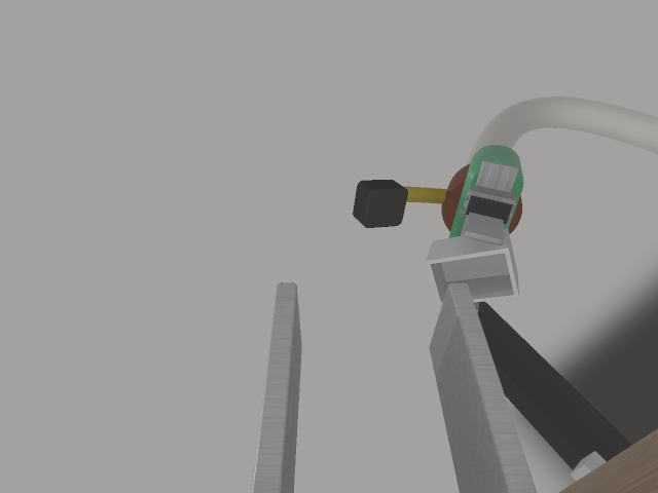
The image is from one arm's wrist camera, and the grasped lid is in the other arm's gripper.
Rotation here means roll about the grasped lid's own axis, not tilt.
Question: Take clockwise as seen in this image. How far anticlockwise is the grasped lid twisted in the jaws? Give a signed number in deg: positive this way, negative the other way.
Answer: 28

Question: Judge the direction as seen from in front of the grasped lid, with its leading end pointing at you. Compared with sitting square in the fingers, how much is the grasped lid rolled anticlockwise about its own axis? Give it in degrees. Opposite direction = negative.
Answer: 28

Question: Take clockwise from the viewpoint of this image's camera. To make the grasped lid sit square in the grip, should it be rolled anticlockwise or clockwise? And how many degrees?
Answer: clockwise, 28°

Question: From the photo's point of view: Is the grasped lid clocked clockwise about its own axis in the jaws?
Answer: no
